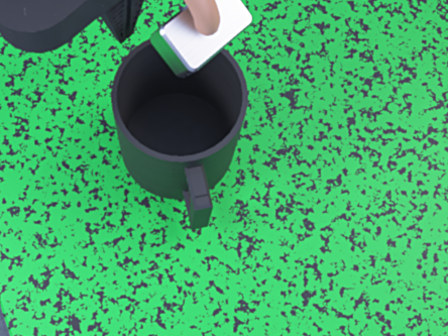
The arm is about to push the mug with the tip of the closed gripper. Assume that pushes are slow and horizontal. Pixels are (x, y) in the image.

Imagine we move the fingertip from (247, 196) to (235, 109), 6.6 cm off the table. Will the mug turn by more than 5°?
Yes
